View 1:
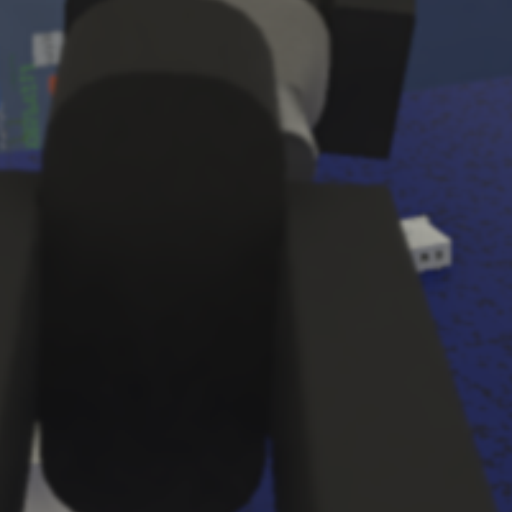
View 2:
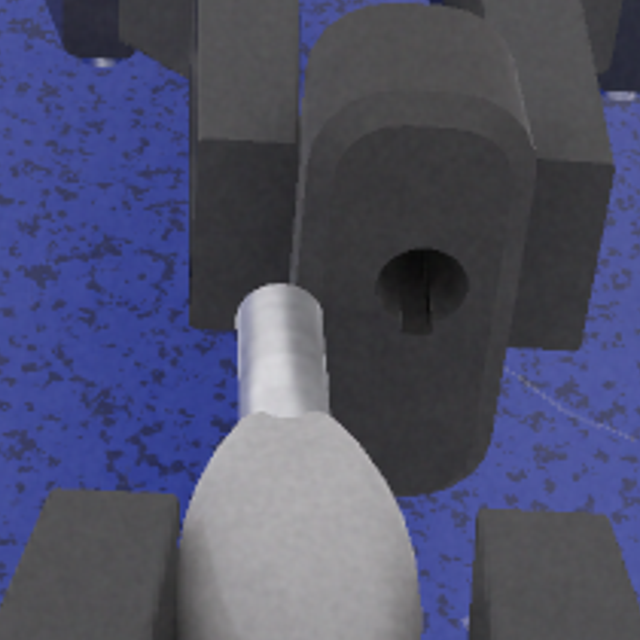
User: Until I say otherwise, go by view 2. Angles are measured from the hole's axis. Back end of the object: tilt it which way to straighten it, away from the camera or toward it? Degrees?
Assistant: Toward the camera, 6.5°

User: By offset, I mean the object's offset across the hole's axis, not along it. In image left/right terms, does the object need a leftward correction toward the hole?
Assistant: No

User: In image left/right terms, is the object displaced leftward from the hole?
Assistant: Yes

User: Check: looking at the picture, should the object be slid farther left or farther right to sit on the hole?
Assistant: Farther right

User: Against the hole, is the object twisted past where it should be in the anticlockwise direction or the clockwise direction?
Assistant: anticlockwise

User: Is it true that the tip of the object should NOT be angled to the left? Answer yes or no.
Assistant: yes

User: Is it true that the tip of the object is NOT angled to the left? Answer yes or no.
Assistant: no
